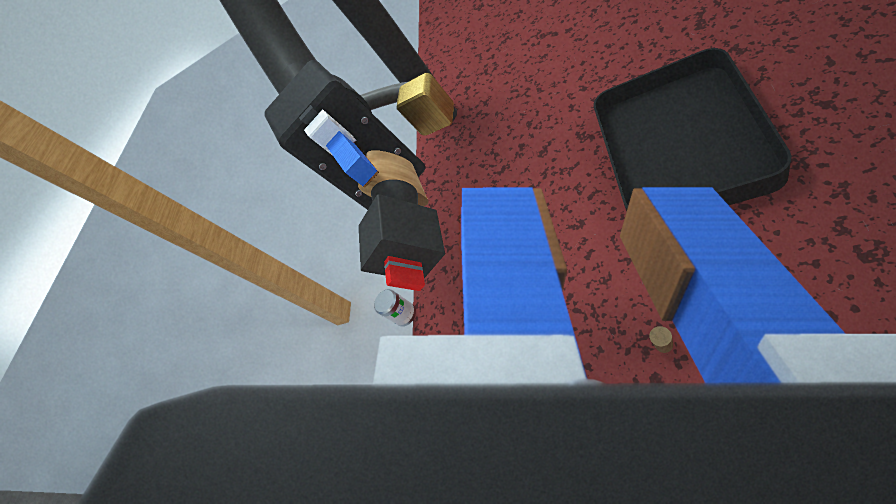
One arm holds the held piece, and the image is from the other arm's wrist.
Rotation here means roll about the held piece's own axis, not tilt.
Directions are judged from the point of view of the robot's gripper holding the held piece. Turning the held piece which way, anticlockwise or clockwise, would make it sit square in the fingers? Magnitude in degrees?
Anticlockwise, 26 deg
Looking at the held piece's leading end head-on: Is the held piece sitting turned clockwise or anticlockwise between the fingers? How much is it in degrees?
Anticlockwise, 26 deg
